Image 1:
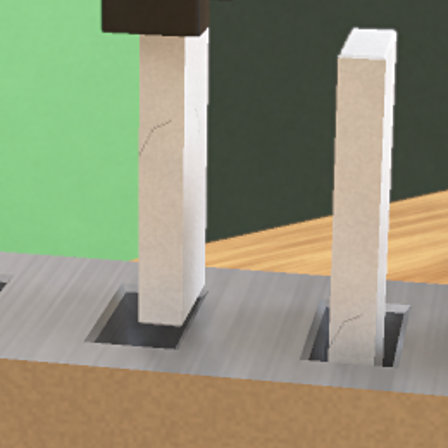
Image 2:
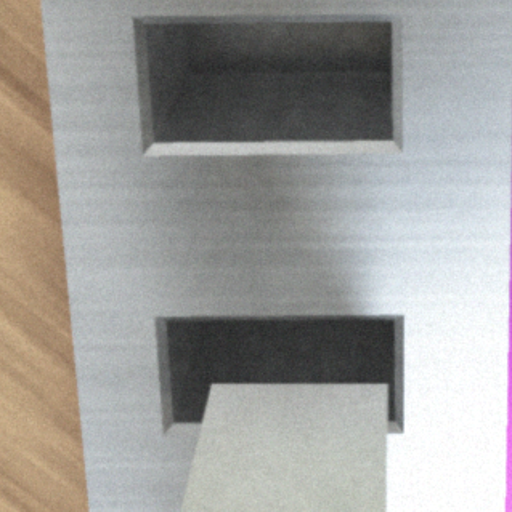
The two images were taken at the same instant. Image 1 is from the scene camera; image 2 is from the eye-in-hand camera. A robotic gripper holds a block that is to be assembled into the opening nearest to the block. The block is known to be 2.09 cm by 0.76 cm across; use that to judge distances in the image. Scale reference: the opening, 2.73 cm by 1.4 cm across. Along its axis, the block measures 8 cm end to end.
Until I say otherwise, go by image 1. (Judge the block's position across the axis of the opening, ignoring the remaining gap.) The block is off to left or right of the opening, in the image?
Right
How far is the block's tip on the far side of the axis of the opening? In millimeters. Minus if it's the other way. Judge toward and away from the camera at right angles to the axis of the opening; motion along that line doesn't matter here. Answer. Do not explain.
1
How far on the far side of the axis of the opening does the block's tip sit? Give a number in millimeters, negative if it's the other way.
1
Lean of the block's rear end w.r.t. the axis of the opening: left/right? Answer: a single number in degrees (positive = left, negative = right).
0.0
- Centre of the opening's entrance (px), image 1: [148, 314]
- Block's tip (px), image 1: [172, 304]
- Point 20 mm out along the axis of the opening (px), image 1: [149, 206]
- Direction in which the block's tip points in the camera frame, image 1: [-0.01, 0.97, 0.26]
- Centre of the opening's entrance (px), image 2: [281, 376]
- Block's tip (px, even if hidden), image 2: [300, 409]
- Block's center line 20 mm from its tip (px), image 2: [289, 508]
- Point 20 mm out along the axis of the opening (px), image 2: [267, 470]
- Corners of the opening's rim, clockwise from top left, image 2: [164, 325], [394, 323], [395, 426], [171, 428]
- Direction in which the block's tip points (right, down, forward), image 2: [0.00, -0.32, 0.95]
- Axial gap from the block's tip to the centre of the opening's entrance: 1 mm
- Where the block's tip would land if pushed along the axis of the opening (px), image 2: [301, 403]
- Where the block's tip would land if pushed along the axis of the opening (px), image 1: [172, 312]
